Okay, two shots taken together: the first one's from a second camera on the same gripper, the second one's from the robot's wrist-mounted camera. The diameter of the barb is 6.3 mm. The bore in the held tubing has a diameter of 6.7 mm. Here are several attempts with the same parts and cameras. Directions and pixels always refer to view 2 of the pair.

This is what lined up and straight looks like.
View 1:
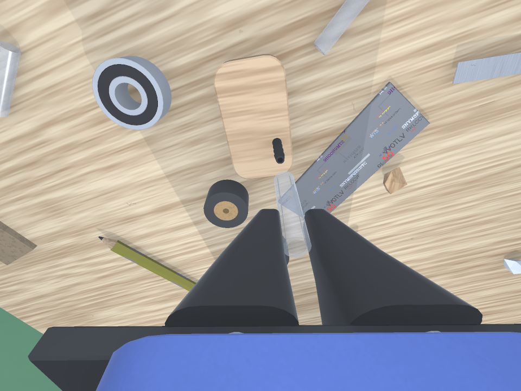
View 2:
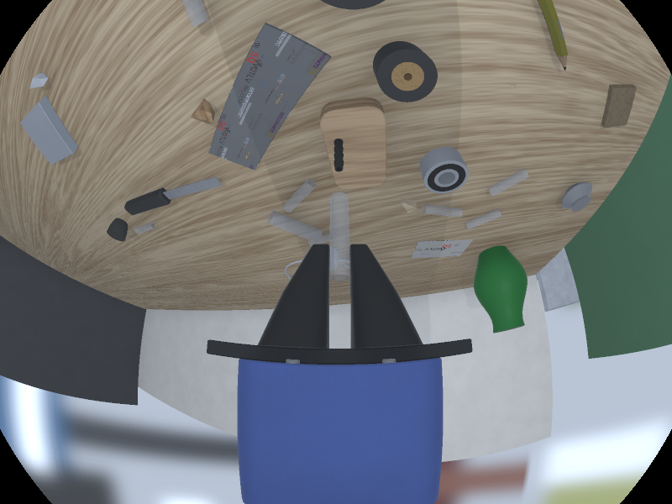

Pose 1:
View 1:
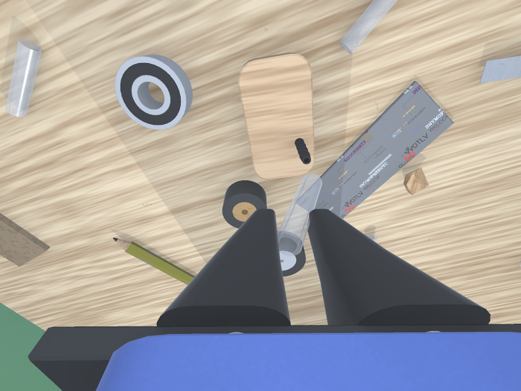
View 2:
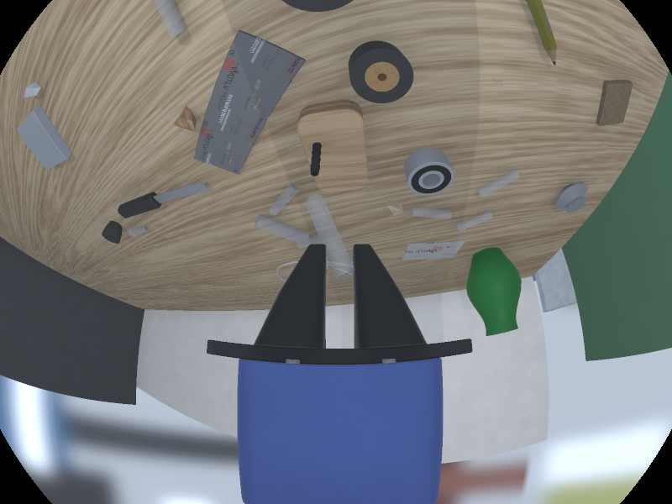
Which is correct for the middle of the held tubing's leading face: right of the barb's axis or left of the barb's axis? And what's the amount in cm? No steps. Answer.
0.08 cm right
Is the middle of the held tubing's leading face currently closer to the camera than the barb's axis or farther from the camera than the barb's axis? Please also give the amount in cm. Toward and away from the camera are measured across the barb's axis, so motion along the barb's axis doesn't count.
0.15 cm closer
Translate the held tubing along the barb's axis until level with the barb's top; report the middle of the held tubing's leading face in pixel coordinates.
(316, 171)
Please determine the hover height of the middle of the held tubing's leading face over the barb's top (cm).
2.23

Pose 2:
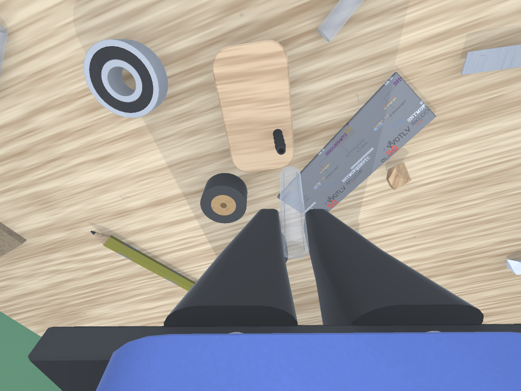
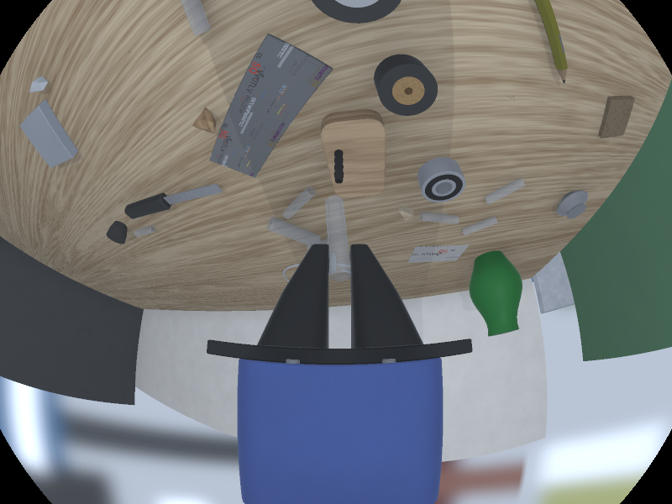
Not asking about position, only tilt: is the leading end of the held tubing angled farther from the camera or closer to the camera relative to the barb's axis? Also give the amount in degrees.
5° farther
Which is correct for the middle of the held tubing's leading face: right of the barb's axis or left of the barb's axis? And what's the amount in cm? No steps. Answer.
0.29 cm left
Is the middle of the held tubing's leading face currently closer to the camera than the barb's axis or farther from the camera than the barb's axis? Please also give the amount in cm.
0.42 cm closer
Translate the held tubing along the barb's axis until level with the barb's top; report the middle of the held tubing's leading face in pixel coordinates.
(334, 176)
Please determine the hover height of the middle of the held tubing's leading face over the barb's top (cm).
1.98

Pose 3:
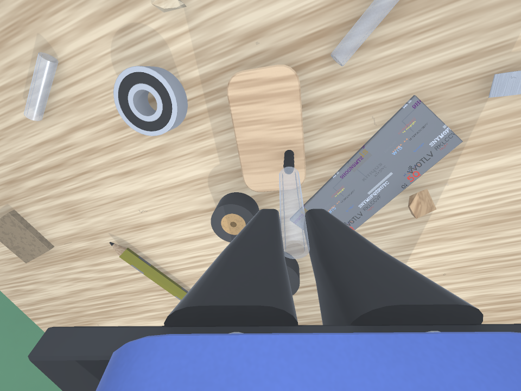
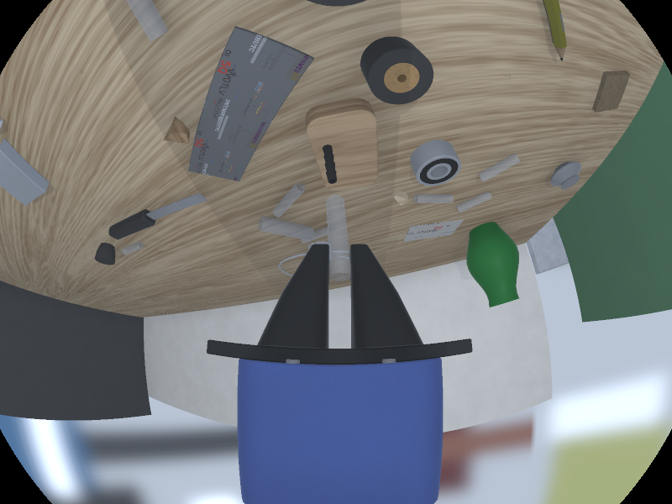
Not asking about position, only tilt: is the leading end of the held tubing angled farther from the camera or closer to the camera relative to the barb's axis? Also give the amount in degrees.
11° farther
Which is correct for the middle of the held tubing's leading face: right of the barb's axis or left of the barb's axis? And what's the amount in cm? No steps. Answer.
0.02 cm left
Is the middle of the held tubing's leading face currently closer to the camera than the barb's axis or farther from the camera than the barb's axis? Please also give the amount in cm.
0.22 cm farther
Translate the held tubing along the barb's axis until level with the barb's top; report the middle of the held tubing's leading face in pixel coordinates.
(332, 183)
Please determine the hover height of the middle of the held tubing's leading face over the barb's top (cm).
1.23
